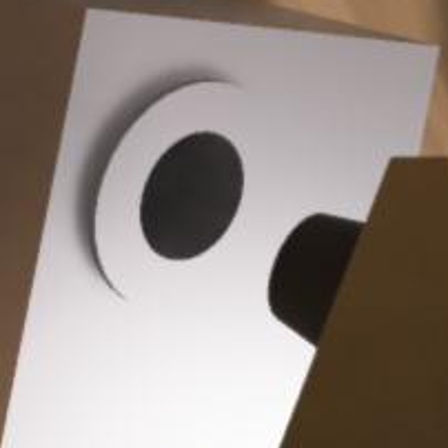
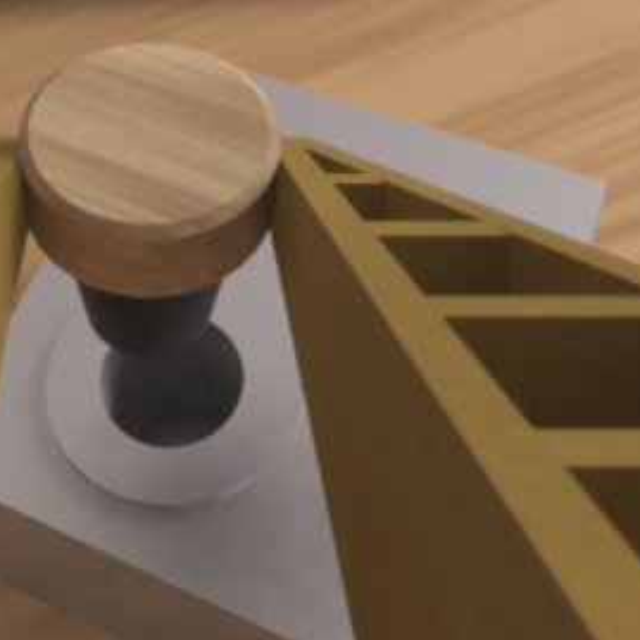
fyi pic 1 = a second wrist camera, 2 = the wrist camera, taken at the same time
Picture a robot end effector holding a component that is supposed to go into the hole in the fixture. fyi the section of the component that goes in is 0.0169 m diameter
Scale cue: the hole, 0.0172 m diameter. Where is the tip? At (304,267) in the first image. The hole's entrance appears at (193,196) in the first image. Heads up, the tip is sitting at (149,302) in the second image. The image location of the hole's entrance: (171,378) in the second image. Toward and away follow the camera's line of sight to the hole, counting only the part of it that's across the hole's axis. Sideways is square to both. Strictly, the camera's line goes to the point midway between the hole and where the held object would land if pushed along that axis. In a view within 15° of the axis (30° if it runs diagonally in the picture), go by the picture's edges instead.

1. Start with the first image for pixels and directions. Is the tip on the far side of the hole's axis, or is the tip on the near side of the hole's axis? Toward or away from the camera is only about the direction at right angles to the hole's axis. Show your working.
The first image: tip at (304,267), hole at (193,196)
The second image: tip at (149,302), hole at (171,378)
Let g be the gap along the axis, d the offset away from the first image's camera, and s the offset downward in the first image
s ≈ 2.5 mm
In the first image it looks 15.0 mm out along the axis: 0.69 g + 0.73 d - 0.01 s = 15.0
In the second image it looks -0.5 mm across the axis (right is positive): 0.84 d + 0.54 s = -0.5
Solving: g = 24.1 mm, d = -2.2 mm
So: near side
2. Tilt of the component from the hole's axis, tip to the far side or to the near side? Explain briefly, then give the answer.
If it were straight, the component would be seen about 49° from end-on
It's seen about 58° from end-on
Its back end leans 58 - 49 = 9° to the far side, so its tip points to the near side
So: near side
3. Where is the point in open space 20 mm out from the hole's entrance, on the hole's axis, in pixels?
(299,241)
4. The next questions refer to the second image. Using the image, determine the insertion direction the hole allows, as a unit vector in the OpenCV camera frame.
[0.12, 0.65, 0.75]
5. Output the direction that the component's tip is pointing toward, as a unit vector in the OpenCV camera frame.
[0.00, 0.73, 0.68]
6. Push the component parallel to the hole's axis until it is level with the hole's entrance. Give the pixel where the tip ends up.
(173,404)
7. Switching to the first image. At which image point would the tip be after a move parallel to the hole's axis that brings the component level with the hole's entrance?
(173,209)
